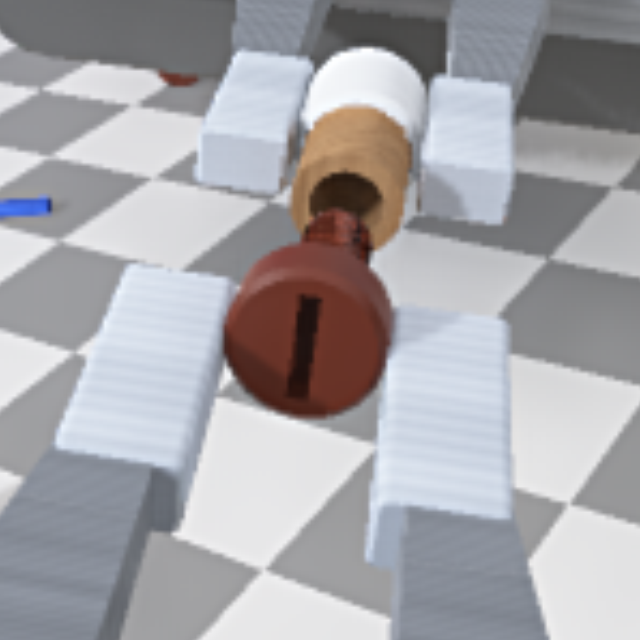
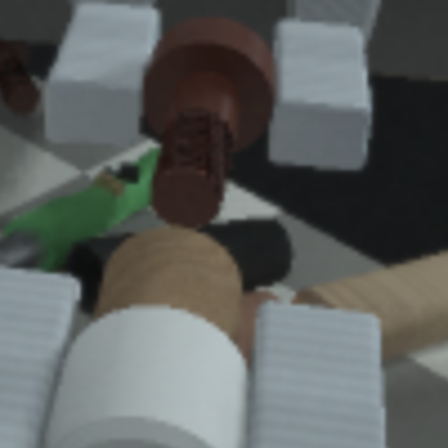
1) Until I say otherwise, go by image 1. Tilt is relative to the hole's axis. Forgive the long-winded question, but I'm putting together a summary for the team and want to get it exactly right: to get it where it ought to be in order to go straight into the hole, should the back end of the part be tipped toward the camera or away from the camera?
Away

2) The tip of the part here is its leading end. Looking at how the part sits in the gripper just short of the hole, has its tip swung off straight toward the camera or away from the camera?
Its tip has swung 6.3° away from the camera.

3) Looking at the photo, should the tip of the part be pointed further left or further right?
It should be pointed further left.

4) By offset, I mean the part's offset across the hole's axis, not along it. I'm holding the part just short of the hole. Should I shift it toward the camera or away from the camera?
I should shift it away from the camera.

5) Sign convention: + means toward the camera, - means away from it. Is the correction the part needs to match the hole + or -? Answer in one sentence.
The correction is -.

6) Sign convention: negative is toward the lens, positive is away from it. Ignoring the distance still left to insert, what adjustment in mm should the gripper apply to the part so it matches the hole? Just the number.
2.1
